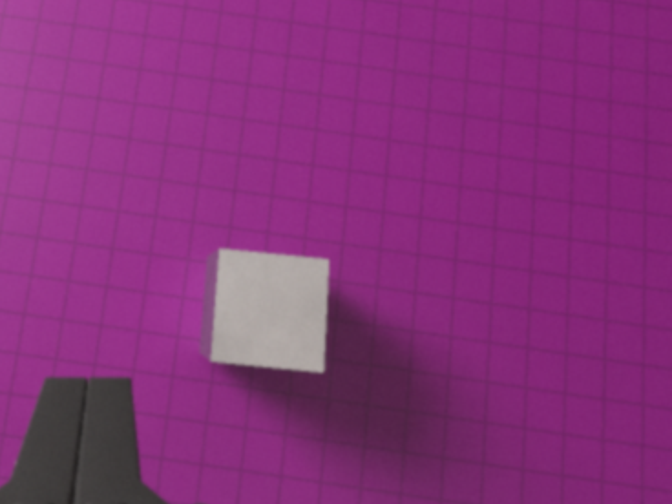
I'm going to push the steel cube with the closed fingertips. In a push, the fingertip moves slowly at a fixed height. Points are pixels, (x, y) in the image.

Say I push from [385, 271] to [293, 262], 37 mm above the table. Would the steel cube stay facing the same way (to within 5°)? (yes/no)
no
